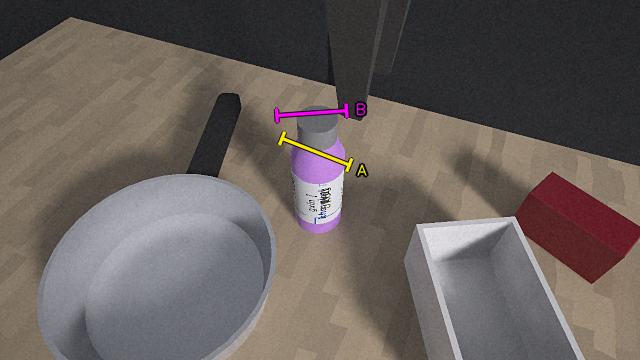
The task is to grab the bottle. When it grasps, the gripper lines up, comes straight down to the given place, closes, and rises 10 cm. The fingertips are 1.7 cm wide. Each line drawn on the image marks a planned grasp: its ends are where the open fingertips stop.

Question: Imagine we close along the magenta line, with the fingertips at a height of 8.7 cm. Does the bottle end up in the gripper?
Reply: No.
